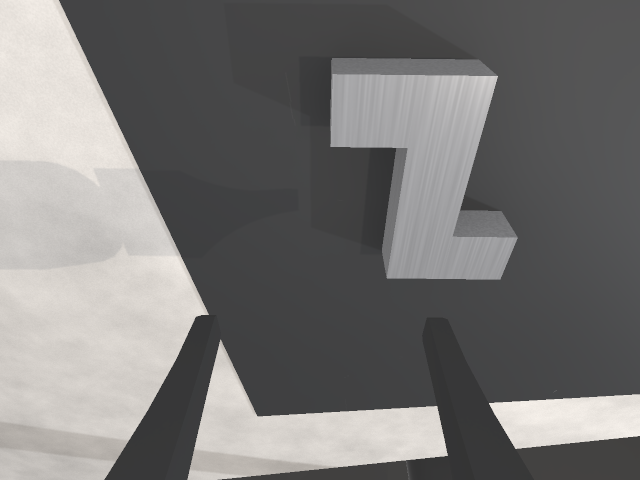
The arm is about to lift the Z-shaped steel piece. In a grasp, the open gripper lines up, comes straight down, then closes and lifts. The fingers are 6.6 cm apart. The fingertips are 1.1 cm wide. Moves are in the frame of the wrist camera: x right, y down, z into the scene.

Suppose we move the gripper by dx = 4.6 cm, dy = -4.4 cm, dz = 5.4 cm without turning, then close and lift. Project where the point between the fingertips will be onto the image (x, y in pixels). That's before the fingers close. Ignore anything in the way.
(420, 204)

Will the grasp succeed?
Yes.

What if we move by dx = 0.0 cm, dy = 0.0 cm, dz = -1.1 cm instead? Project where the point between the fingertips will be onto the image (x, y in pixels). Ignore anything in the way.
(321, 333)

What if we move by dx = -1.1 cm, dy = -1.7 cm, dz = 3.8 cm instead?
(295, 265)

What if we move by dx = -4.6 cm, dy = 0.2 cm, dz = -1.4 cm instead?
(161, 341)

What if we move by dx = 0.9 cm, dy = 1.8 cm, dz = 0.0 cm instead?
(350, 382)
